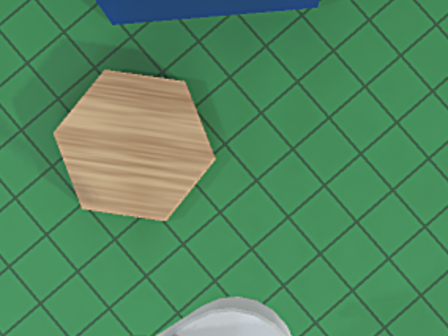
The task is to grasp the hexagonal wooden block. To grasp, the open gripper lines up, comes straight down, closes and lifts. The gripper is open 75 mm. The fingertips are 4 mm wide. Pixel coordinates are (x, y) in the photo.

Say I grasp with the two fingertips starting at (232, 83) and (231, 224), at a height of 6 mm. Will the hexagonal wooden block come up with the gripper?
No.
